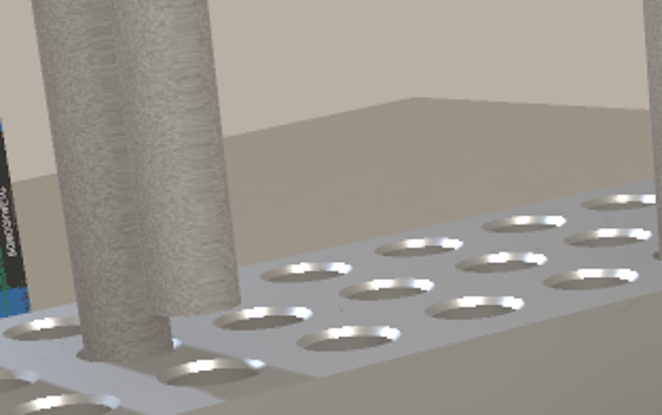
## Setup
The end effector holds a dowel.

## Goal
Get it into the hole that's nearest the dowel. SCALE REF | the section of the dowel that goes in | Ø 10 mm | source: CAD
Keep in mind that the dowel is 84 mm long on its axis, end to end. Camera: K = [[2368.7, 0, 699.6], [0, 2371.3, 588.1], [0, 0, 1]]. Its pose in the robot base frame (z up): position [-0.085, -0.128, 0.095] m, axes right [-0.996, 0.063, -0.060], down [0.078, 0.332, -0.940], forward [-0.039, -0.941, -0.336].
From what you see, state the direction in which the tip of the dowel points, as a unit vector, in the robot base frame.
[0.01, 0.02, -1.00]
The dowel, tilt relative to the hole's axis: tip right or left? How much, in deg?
Left, 1°
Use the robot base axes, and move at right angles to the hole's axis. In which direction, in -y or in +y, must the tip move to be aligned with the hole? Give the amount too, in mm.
0 mm
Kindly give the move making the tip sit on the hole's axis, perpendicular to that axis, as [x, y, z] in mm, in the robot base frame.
[-0.9, 0.2, 0.0]
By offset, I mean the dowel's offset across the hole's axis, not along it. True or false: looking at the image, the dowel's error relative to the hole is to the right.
False
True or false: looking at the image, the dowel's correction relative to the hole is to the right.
True
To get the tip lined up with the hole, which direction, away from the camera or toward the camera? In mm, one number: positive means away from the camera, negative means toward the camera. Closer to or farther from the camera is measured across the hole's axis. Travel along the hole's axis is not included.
0
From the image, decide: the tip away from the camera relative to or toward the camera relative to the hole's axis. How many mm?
0 mm
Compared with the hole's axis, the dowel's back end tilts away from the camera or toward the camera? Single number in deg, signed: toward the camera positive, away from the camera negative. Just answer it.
-1
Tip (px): x=194, y=306
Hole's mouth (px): x=211, y=372
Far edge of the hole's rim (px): x=210, y=361
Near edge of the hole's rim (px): x=213, y=383
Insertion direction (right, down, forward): [0.06, 0.94, 0.34]
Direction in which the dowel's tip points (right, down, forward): [0.05, 0.95, 0.32]
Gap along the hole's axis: 7 mm
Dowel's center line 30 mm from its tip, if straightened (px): x=156, y=22
